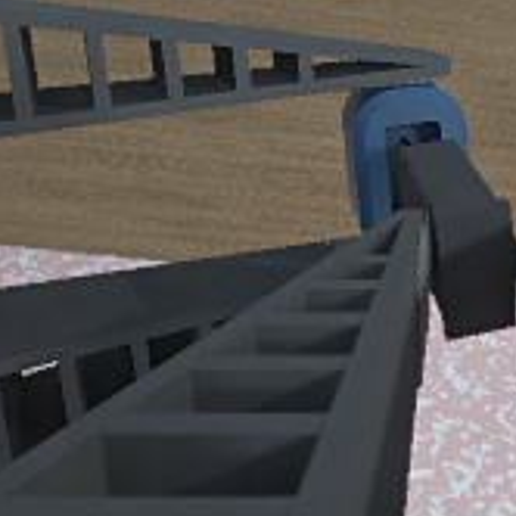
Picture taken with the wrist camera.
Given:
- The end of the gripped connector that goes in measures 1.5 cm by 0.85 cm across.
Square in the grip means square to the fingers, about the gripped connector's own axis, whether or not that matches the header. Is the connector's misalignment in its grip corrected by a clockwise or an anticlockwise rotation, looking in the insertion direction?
Clockwise

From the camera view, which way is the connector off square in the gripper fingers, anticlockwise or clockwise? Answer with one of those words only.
anticlockwise

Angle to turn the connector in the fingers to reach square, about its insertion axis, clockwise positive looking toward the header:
+4.3°

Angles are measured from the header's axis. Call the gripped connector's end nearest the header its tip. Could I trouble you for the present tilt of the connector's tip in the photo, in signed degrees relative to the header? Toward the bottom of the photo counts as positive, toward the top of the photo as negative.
-7.8°

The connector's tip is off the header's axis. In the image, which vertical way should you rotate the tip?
Down

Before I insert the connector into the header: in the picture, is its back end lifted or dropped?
Dropped
